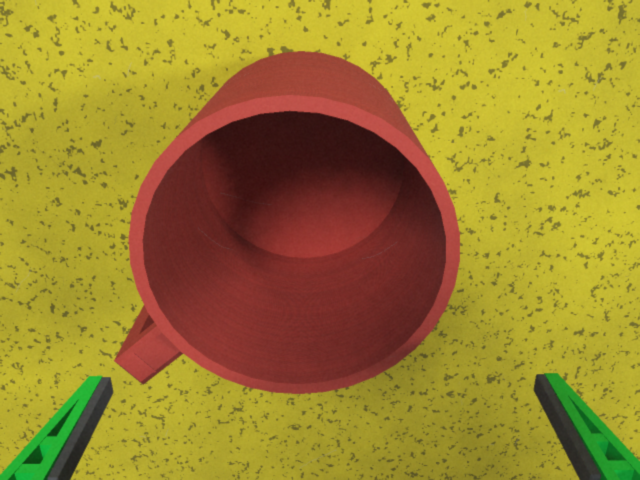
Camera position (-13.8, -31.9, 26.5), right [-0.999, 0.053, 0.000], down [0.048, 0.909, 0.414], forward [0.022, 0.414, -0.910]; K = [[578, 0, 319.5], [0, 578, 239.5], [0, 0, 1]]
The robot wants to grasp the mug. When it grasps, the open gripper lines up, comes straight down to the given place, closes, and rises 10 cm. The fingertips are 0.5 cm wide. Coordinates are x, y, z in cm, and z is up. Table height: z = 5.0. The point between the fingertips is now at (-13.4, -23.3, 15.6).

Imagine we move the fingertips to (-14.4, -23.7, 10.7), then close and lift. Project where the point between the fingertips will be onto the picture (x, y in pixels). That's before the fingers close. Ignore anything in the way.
(355, 268)

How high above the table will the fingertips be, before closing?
5.7 cm

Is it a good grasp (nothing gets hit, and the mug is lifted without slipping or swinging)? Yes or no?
No

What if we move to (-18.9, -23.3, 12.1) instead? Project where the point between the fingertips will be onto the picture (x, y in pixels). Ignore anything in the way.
(515, 297)

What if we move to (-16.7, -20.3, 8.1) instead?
(416, 314)

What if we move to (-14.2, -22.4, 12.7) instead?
(353, 342)
